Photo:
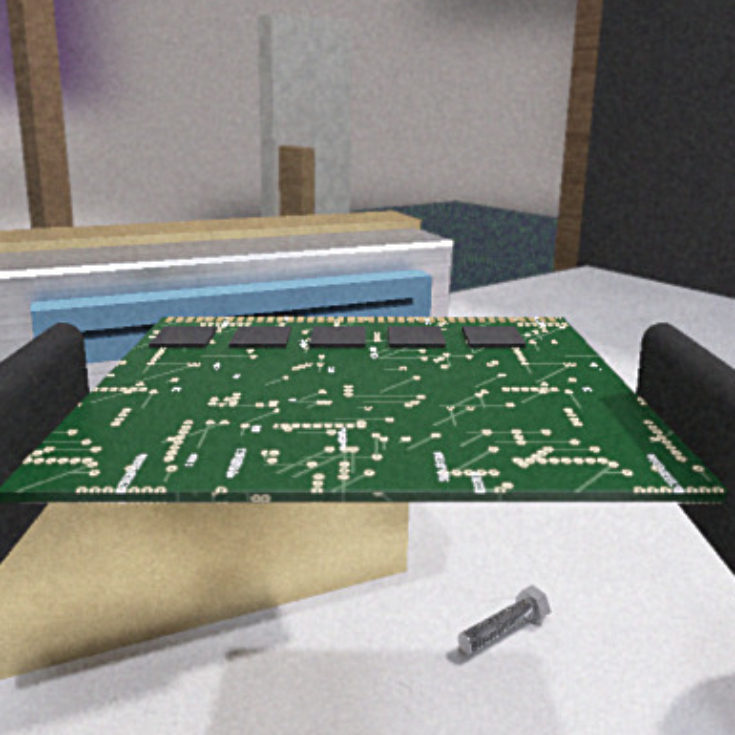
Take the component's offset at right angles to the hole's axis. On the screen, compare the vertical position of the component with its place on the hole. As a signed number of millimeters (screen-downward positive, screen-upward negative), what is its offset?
-5.2 mm
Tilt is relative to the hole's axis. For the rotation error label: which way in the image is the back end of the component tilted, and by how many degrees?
Left, 23°
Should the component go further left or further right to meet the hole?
left
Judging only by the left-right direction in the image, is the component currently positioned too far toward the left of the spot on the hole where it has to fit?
No
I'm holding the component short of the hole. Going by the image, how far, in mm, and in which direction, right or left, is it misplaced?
15.8 mm, right
